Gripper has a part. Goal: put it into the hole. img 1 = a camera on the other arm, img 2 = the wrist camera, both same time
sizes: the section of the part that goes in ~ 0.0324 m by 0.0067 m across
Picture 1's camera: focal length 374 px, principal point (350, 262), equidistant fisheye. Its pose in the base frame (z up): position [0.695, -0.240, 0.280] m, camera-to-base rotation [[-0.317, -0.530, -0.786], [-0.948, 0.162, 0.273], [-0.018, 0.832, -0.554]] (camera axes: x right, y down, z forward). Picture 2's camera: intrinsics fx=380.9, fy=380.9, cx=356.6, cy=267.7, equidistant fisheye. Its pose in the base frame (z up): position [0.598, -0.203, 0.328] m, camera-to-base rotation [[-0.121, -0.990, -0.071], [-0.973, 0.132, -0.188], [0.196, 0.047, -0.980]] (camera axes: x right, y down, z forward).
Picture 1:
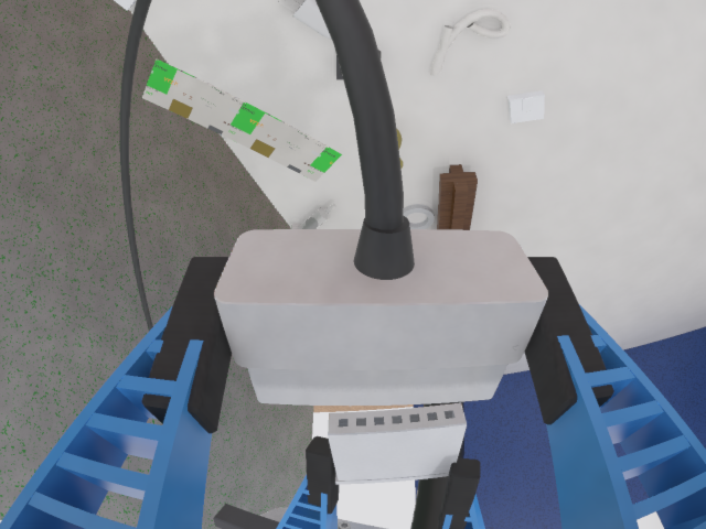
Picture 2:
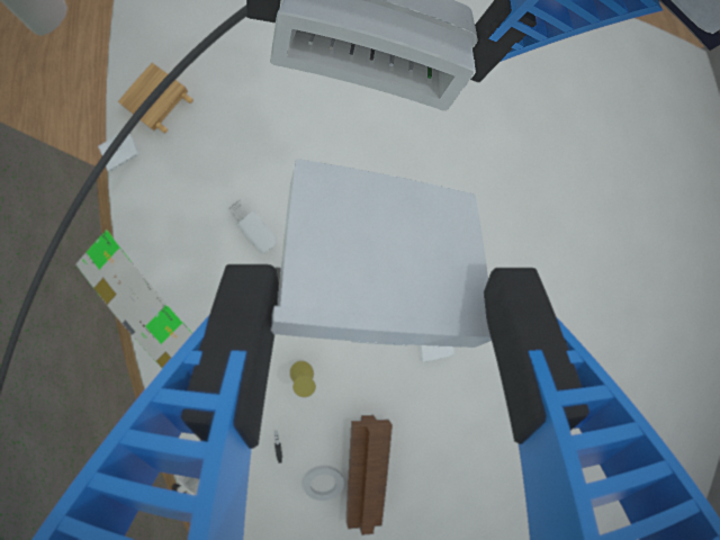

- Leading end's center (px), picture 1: (396, 419)
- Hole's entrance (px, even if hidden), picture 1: (375, 373)
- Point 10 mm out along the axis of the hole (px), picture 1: (373, 403)
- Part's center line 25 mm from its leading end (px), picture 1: (395, 468)
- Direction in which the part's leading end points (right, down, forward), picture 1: [-0.08, -0.86, -0.50]
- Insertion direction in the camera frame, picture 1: [0.00, -0.81, -0.58]
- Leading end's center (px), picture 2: (385, 185)
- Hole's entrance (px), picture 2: (371, 63)
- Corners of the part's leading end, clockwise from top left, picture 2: (296, 157), (475, 193), (457, 211), (290, 181)
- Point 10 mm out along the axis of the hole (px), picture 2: (366, 97)
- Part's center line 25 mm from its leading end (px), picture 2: (389, 326)
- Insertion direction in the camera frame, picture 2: [0.11, -0.93, 0.34]
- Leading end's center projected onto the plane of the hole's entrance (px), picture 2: (393, 88)
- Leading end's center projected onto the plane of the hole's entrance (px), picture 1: (409, 351)
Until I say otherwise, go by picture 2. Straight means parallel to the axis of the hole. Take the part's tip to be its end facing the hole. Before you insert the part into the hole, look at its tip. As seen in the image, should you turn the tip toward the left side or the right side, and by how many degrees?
The right side, 5 degrees
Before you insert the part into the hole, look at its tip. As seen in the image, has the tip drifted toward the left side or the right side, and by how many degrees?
The left side, 5 degrees
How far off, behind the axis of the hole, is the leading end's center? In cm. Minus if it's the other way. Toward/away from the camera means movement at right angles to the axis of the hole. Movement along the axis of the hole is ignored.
0.6
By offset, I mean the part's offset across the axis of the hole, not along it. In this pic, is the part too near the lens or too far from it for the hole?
Too far
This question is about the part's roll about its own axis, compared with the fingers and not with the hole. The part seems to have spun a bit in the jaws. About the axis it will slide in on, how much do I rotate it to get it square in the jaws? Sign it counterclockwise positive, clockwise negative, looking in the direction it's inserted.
16°
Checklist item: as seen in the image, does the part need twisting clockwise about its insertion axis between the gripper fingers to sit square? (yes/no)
No
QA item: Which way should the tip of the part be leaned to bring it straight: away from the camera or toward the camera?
The tip should be leaned 4° toward the camera.
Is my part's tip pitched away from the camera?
Yes.
